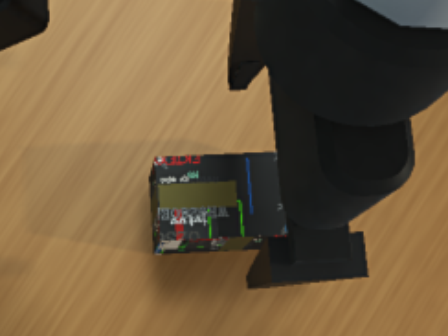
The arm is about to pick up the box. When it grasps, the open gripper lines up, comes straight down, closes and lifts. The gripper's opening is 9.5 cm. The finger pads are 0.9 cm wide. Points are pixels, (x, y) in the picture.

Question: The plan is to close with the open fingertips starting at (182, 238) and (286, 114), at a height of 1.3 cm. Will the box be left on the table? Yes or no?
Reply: Yes
